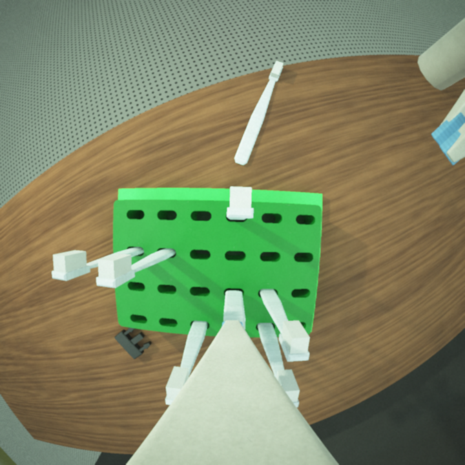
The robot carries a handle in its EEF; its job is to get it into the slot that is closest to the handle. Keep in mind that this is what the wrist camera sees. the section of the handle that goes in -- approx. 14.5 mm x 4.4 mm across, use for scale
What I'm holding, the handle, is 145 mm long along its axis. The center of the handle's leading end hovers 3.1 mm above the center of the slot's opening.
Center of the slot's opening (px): (233, 292)
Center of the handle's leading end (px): (233, 292)
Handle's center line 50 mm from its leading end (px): (234, 313)
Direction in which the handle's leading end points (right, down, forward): [0.00, -0.05, 1.00]
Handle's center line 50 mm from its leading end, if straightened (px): (234, 313)
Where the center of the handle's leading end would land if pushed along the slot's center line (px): (233, 291)
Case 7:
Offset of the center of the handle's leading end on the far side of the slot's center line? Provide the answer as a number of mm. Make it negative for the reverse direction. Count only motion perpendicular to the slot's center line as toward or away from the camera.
-2
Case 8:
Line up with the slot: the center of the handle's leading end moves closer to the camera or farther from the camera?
Farther
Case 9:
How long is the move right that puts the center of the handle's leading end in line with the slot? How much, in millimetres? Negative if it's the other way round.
0
